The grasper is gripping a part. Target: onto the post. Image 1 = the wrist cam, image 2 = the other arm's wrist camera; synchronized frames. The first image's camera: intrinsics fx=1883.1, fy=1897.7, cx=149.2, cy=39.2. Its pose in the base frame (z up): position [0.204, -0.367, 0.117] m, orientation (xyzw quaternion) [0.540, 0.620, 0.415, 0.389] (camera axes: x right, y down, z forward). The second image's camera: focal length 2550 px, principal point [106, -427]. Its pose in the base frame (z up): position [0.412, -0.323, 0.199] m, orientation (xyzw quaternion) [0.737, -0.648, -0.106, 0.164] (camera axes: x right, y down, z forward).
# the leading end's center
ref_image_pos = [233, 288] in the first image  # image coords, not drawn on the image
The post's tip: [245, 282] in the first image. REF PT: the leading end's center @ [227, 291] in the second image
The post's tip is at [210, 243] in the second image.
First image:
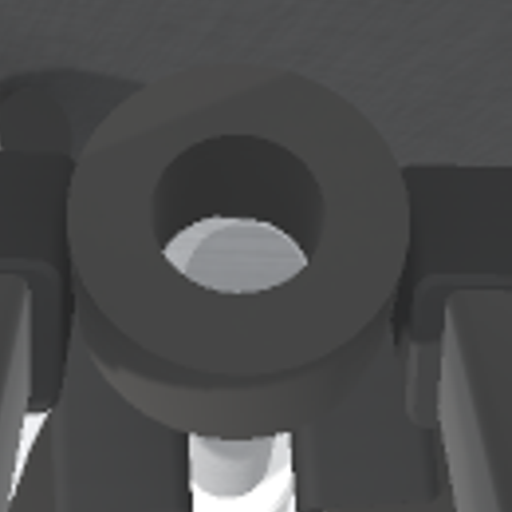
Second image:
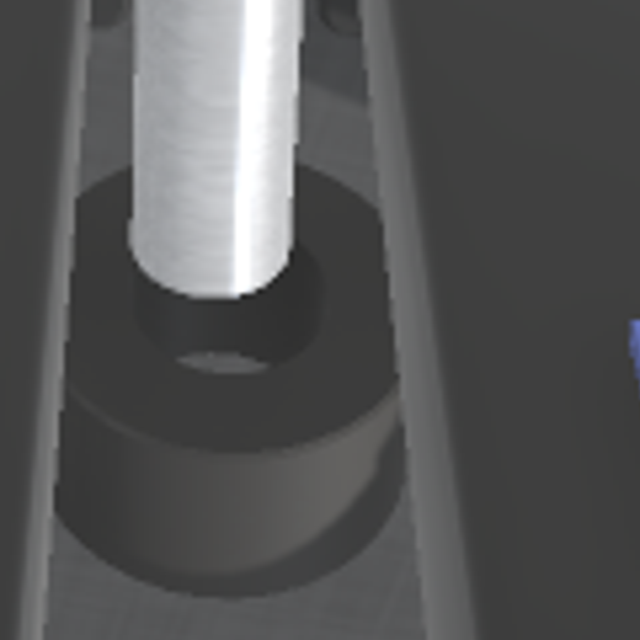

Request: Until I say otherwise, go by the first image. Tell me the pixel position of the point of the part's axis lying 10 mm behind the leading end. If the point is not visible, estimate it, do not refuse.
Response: [237, 222]
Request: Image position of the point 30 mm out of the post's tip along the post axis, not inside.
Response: [262, 125]
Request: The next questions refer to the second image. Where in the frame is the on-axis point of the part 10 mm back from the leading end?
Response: [219, 414]
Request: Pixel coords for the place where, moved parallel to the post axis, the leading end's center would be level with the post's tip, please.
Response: [229, 256]
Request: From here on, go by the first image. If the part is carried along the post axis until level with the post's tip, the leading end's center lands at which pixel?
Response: [232, 298]
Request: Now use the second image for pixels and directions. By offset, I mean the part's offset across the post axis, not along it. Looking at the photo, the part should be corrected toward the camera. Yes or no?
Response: No
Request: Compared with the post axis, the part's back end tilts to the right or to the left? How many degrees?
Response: 1° left
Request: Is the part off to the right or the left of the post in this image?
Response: The right
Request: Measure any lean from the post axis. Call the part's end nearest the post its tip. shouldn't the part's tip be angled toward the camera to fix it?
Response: no
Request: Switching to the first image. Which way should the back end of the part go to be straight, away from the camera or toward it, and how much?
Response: Toward the camera, 8 degrees.
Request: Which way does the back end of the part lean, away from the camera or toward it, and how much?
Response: Away from the camera, 8 degrees.
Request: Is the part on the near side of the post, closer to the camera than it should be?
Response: Yes
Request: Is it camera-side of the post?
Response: Yes.
